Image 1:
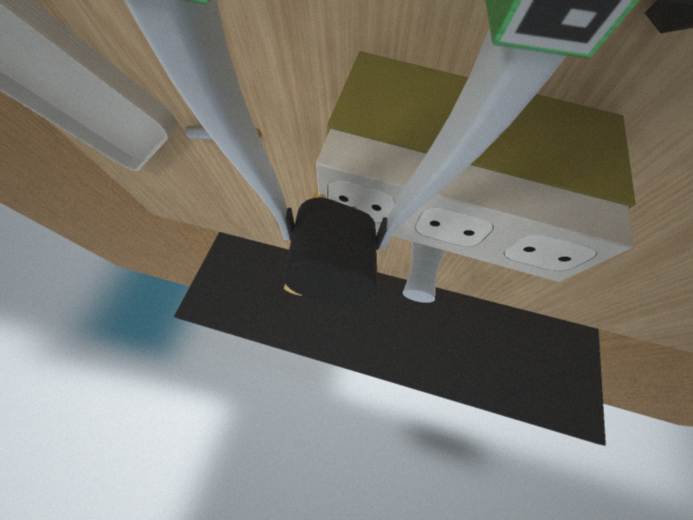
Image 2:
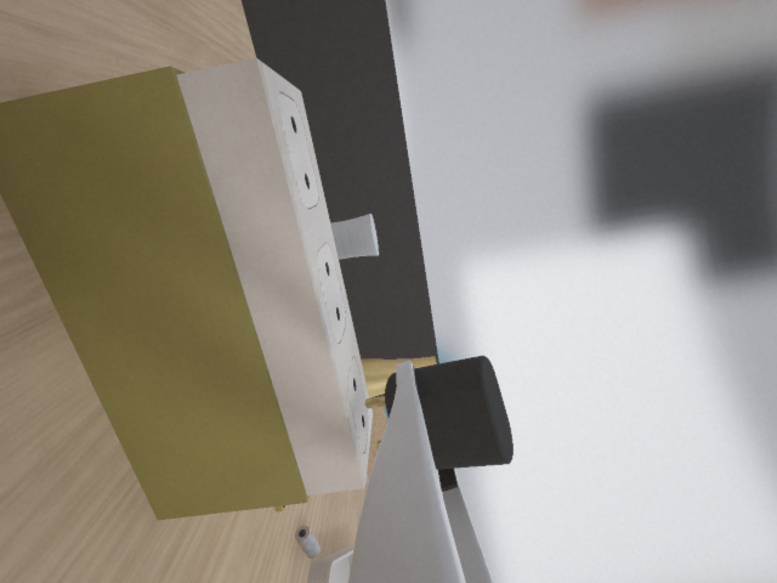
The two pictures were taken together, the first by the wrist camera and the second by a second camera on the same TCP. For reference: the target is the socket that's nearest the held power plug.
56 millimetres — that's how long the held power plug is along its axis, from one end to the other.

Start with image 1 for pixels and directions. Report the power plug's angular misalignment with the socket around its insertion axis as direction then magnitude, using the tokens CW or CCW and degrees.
CW 18

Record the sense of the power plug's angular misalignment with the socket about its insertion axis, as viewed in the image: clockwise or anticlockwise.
clockwise

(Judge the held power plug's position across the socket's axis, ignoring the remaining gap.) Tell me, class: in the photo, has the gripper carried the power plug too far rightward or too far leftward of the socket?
It has carried it too far leftward.

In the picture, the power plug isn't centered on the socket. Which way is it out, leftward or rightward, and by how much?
Leftward, 11.2 mm

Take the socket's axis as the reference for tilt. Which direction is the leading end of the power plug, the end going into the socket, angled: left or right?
left

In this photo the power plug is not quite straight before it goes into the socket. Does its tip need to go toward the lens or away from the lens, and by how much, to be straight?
Toward the lens, 19°

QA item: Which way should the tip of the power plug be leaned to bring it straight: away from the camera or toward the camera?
The tip should be leaned 19° toward the camera.

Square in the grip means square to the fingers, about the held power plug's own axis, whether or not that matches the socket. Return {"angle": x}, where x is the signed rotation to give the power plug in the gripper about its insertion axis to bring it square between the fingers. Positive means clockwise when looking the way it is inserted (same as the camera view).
{"angle": -18}
